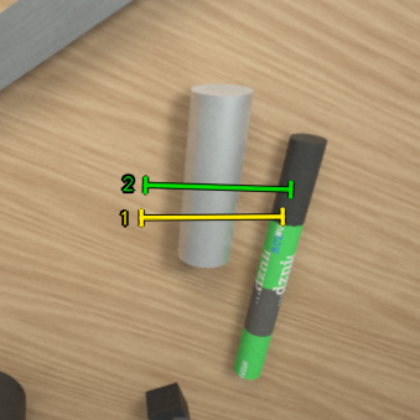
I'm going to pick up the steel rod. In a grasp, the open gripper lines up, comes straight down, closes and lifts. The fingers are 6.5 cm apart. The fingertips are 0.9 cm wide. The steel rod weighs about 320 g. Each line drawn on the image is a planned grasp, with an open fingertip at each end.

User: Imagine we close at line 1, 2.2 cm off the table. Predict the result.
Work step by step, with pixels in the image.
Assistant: Open fingertips: (141, 217) and (282, 216)
Way in: clear.
The fingers overlap it by 0.4 cm from their tips.
They meet a corner or a slope.
That's too steep for friction to hold.
Answer: It slips out of the fingers as they lift.
